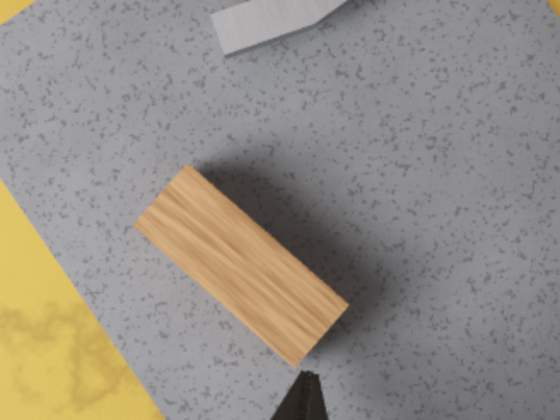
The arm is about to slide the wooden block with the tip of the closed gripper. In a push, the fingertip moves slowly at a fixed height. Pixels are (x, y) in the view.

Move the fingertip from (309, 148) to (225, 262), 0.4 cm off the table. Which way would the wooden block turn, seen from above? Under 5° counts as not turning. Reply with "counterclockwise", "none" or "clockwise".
counterclockwise
